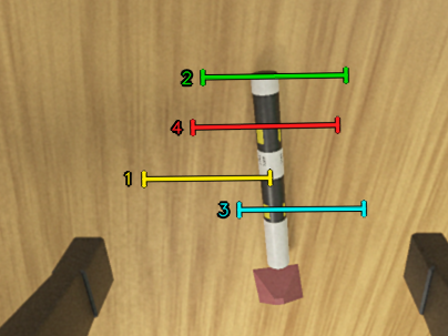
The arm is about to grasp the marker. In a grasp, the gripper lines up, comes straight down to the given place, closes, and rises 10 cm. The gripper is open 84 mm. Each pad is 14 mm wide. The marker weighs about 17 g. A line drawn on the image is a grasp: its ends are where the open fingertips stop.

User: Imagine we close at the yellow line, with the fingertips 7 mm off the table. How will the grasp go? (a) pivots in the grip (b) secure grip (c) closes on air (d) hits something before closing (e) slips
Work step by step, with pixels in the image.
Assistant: Open fingertips: (144, 179) and (270, 177)
Way in: a finger hits the marker at (271, 174).
Answer: d
